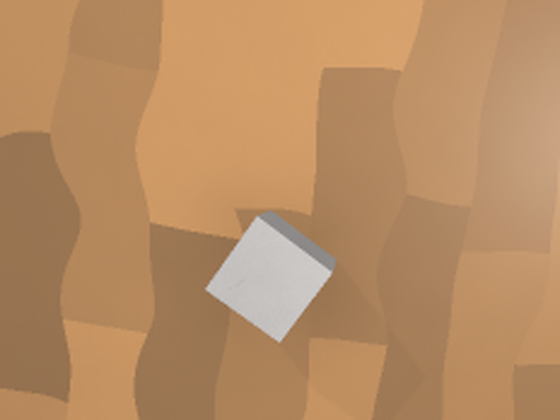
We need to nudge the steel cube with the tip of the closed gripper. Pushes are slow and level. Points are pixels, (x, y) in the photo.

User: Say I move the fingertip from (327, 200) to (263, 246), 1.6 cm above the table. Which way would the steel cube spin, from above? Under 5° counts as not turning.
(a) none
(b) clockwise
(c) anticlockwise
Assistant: c
